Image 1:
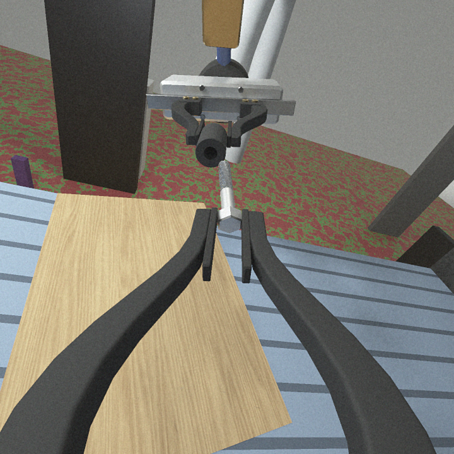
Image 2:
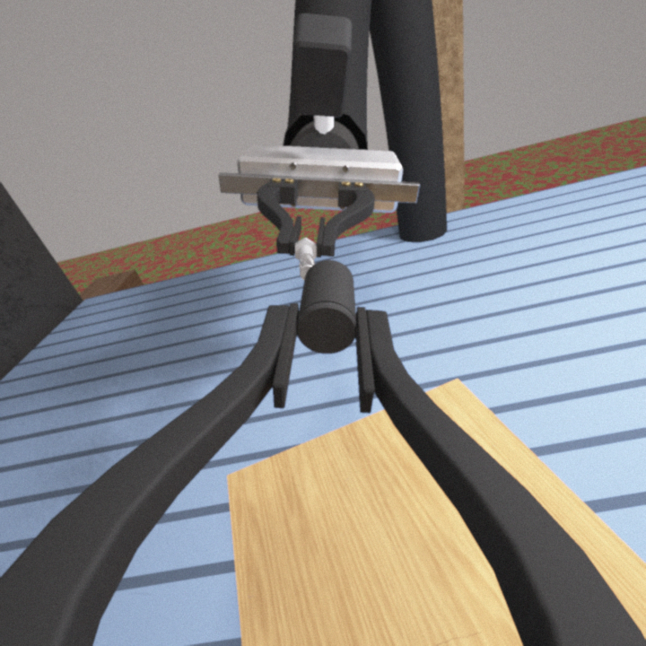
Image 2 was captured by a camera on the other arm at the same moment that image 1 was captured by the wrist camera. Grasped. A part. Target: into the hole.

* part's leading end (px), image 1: [224, 165]
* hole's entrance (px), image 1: [210, 153]
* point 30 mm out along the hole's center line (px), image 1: [204, 179]
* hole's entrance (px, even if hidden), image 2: [329, 282]
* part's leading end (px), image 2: [308, 273]
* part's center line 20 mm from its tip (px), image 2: [306, 259]
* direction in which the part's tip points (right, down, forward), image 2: [0.07, 0.40, -0.91]
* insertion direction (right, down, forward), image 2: [-0.04, 0.57, -0.82]
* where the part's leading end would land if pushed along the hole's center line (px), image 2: [305, 286]
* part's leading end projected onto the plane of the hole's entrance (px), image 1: [224, 157]

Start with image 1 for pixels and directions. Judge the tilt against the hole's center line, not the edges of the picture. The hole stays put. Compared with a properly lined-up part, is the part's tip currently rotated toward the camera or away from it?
The tip is rotated 10° toward the camera.

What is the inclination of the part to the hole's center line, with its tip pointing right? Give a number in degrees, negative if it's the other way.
-7

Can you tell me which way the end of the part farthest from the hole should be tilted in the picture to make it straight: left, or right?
Left

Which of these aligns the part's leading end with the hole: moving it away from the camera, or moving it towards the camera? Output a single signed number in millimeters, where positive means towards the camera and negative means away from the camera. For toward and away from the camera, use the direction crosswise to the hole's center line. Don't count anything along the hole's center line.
1

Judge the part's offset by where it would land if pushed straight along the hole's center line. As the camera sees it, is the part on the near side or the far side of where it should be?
the far side

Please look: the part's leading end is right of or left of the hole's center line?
right

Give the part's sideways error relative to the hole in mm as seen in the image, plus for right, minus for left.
+8 mm

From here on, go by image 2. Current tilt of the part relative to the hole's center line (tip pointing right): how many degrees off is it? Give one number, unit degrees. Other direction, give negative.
5
